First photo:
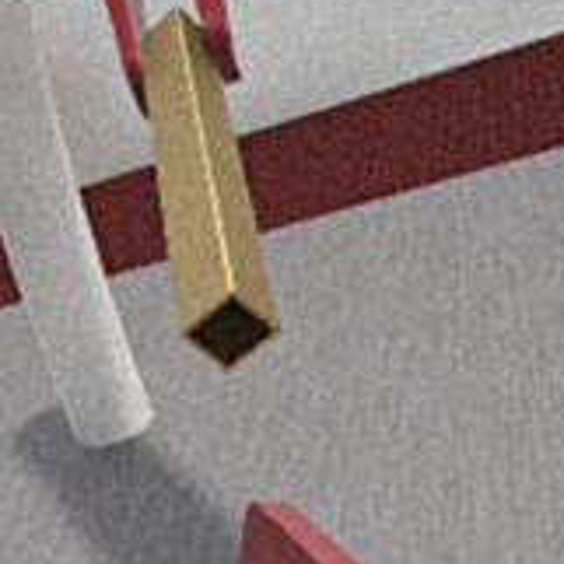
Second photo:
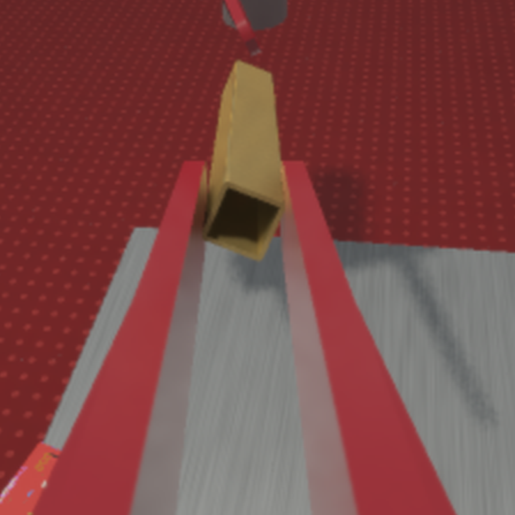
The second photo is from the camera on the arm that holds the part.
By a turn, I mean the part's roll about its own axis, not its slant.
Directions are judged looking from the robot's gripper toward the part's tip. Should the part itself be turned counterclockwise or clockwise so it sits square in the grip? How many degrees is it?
Counterclockwise, 22°
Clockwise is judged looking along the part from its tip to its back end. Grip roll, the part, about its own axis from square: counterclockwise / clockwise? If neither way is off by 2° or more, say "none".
Counterclockwise
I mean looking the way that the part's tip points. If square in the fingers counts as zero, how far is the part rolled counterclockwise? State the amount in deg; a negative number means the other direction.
-22
